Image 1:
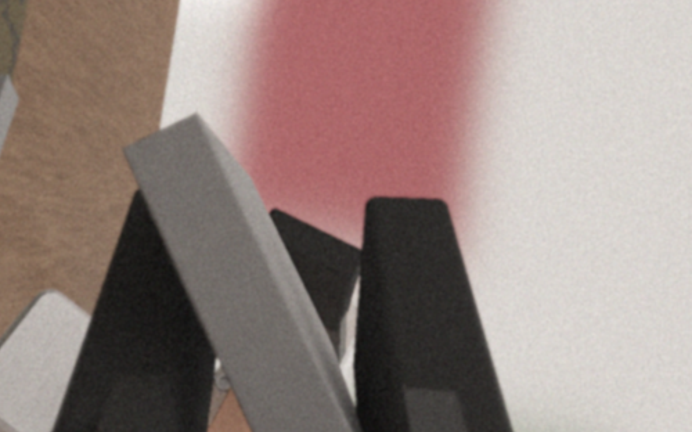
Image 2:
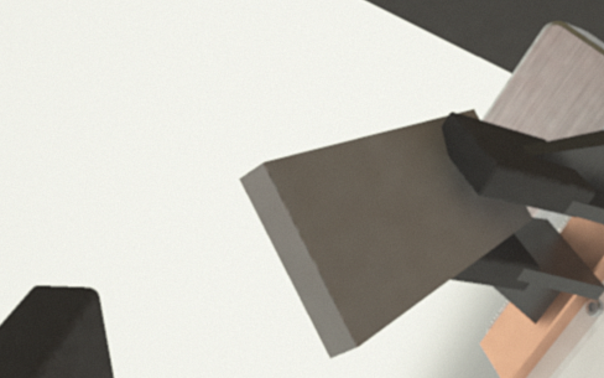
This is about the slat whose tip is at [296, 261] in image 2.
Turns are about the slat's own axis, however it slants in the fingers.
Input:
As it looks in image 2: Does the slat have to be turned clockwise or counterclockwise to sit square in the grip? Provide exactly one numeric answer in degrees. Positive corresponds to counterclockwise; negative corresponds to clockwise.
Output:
28
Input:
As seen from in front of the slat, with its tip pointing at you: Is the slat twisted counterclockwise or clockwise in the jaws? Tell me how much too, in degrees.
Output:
28° clockwise
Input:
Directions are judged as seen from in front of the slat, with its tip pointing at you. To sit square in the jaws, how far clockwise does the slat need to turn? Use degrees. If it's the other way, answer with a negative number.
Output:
-28
